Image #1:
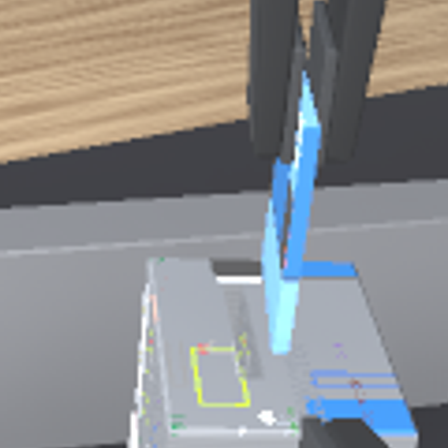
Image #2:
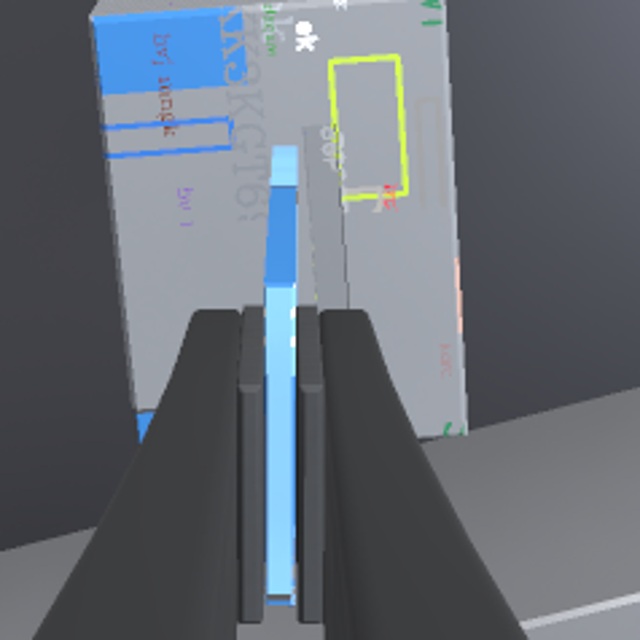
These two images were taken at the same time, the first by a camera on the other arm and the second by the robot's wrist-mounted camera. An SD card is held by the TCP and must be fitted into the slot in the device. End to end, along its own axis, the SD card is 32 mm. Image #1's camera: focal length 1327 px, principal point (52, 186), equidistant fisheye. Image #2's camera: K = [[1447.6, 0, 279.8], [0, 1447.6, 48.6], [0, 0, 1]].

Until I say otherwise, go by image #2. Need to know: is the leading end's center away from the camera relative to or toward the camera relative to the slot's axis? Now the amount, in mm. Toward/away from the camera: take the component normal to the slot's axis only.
away, 0.4 mm
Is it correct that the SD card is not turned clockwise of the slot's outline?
No
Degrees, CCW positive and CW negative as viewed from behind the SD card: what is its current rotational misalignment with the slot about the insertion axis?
-4°
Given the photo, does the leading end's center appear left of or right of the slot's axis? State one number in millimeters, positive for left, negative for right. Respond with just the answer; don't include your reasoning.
4.1
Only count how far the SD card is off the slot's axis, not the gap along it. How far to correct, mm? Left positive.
-4.1 mm
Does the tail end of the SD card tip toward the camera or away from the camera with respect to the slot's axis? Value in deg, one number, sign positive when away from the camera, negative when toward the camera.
-1
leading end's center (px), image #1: (274, 305)
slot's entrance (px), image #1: (242, 327)
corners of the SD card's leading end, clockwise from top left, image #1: (261, 260), (276, 261), (287, 355), (271, 353)
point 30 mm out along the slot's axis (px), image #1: (265, 126)
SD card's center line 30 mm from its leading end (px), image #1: (301, 103)
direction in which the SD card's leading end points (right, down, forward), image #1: [-0.04, 0.89, 0.46]
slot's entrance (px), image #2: (328, 255)
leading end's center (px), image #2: (284, 274)
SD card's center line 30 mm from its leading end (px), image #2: (279, 436)
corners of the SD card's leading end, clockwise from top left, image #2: (273, 146), (296, 146), (296, 398), (273, 398)
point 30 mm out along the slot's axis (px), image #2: (339, 410)
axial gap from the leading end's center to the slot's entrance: 3.6 mm
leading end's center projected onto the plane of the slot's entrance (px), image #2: (285, 260)
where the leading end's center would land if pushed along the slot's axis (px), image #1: (271, 327)
